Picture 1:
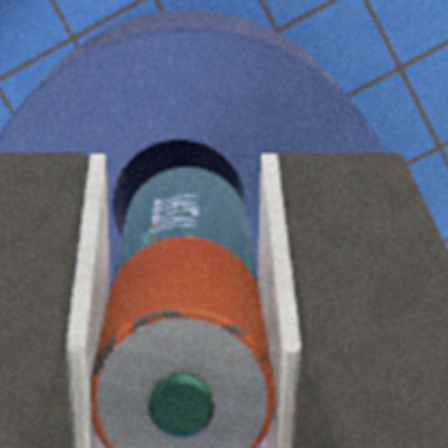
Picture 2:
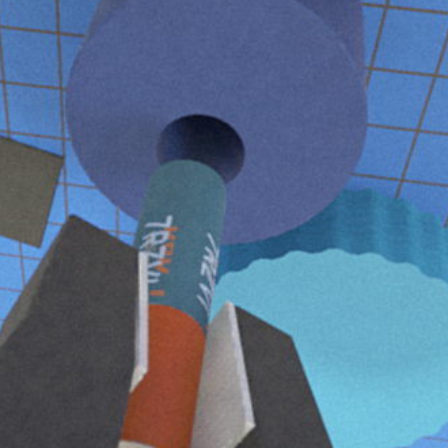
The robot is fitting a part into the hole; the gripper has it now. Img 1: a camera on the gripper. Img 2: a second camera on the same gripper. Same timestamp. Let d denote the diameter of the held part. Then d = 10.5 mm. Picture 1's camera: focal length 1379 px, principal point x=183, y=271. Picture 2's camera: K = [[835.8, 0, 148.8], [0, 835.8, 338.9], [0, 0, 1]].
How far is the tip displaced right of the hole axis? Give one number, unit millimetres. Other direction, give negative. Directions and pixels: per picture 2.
-0.7

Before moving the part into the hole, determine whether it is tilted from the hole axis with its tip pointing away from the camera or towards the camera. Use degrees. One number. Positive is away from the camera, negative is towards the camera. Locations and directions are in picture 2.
0
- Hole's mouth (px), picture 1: x=178, y=205
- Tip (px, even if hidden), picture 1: x=186, y=226
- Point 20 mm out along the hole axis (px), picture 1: x=176, y=256
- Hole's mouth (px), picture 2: x=200, y=153
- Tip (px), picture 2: x=187, y=191
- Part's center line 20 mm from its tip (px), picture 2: x=166, y=297
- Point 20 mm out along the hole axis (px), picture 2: x=182, y=247
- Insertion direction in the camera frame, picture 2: [0.15, -0.73, 0.67]
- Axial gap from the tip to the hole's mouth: 9.4 mm
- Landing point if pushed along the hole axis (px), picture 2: x=195, y=150
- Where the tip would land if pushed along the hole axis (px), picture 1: x=187, y=204

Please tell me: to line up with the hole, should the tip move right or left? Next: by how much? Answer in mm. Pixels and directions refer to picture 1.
0.8 mm left

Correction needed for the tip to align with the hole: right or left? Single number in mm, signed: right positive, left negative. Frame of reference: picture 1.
-0.8
